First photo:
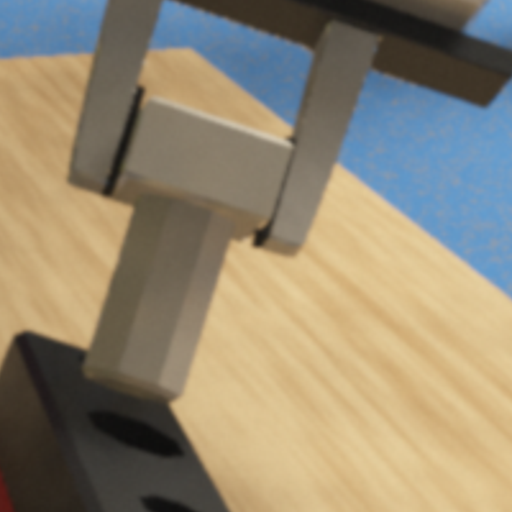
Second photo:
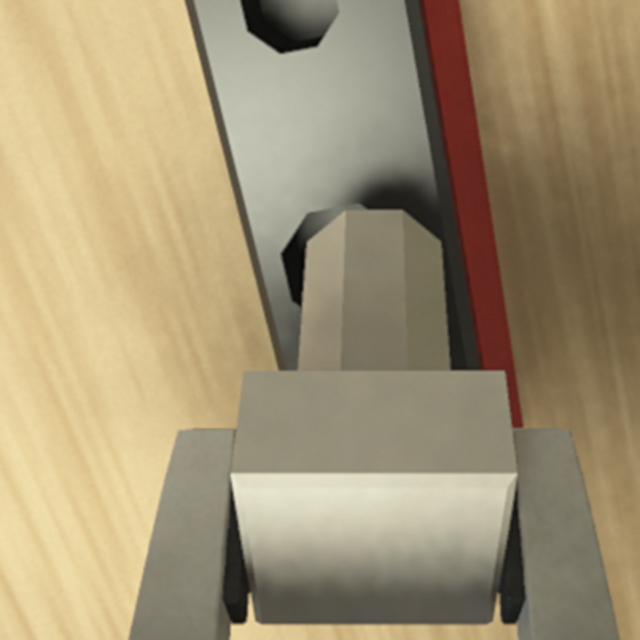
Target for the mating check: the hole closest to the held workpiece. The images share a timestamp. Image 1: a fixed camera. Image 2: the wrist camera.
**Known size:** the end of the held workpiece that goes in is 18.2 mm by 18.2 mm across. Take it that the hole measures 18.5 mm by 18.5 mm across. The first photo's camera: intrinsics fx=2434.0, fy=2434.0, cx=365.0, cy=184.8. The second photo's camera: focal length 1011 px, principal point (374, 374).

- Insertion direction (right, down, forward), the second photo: [0.06, -0.41, 0.91]
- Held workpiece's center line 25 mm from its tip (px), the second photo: (374, 388)
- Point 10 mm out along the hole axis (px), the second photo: (339, 290)
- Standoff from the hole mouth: 8.7 mm
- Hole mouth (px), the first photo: (136, 434)
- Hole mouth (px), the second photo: (345, 267)
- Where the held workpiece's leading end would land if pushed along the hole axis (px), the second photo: (377, 239)
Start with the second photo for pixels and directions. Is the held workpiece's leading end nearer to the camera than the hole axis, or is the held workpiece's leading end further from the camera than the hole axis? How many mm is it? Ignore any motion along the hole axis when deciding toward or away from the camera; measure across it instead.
Nearer, 5.3 mm
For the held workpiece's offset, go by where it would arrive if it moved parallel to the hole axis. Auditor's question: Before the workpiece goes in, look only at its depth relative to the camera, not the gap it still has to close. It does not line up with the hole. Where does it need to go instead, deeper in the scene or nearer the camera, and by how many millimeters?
Deeper in the scene, 5.3 mm
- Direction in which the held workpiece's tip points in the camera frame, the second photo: [0.00, -0.72, 0.69]
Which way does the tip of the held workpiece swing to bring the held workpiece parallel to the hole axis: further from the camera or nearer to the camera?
Further
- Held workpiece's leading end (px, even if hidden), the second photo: (374, 257)
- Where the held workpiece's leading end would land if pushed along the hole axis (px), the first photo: (111, 431)
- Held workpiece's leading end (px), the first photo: (129, 389)
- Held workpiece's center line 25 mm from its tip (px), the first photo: (170, 259)
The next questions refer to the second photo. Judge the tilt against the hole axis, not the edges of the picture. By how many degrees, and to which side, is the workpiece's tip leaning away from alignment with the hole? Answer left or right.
7.6 degrees, left
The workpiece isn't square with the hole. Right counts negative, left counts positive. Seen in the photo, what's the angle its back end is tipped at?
-7.6°
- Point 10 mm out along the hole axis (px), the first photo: (156, 385)
